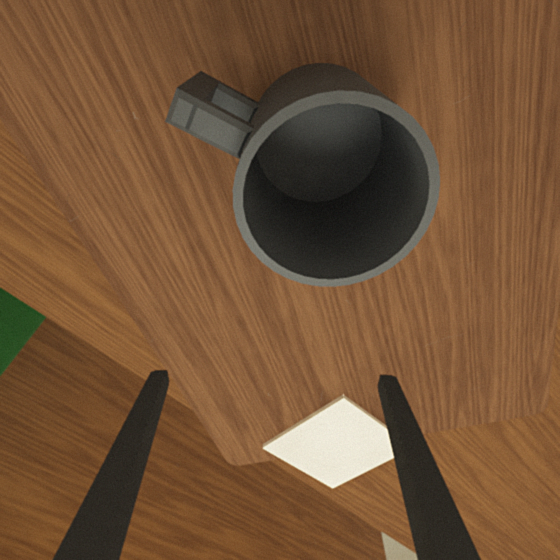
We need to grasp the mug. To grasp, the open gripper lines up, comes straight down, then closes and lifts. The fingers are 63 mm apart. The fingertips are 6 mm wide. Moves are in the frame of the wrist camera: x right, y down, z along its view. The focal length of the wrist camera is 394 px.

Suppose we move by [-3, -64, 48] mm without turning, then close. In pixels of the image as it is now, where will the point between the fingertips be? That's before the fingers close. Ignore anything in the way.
[267, 197]

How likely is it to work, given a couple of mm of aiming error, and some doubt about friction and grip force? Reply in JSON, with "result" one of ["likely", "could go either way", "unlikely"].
{"result": "could go either way"}
